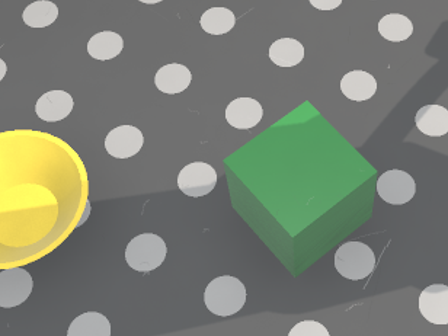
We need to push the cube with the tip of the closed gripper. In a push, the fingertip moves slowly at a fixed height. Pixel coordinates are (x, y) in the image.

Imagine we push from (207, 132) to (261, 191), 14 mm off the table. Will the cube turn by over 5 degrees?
Yes
